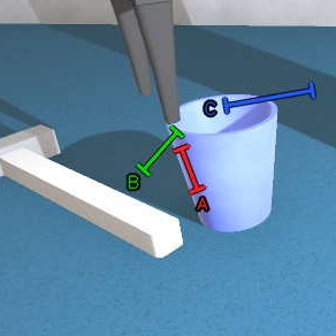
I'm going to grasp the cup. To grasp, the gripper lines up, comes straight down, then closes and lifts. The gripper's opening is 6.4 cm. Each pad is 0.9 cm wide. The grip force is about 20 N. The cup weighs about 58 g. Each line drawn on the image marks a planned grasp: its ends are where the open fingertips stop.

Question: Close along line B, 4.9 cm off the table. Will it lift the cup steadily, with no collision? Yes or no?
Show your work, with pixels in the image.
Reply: Open fingertips: (143, 170) and (177, 132)
Way in: clear.
Between the pads: nothing. They close 0.9 cm to the side of it.
Answer: No
